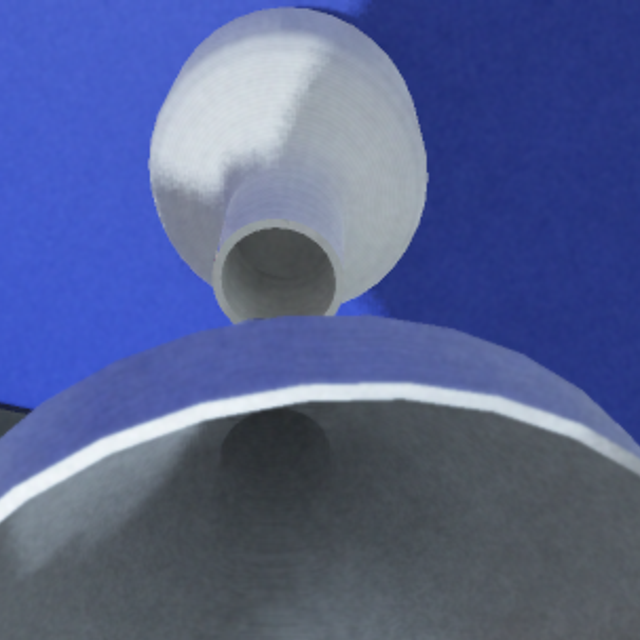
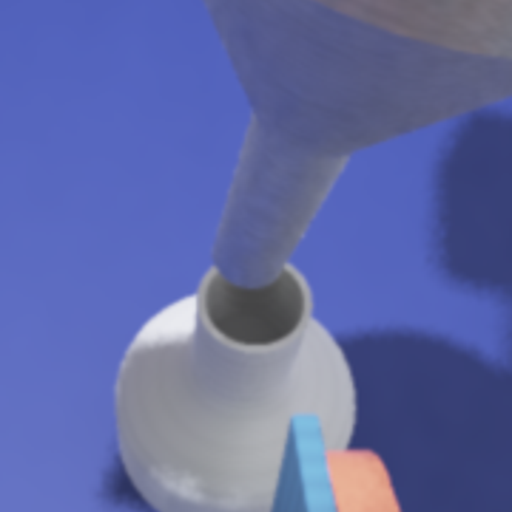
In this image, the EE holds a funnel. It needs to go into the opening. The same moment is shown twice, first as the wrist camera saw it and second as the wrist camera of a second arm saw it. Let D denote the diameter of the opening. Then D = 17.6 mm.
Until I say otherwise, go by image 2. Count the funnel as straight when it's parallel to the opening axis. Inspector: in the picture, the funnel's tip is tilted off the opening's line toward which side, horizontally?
Left
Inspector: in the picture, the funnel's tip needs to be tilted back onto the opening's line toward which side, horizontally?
Right
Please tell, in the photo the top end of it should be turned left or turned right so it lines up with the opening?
left
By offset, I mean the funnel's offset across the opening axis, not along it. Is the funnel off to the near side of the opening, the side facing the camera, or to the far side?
near
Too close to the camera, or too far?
Too close.
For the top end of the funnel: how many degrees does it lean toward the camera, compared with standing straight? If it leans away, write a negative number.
-7°
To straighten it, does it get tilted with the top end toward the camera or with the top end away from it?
Top toward
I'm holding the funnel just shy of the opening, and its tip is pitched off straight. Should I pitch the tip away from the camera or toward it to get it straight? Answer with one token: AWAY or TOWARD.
AWAY
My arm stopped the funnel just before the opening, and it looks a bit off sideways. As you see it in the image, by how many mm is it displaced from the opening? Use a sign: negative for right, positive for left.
+2.5 mm
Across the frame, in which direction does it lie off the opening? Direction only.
left
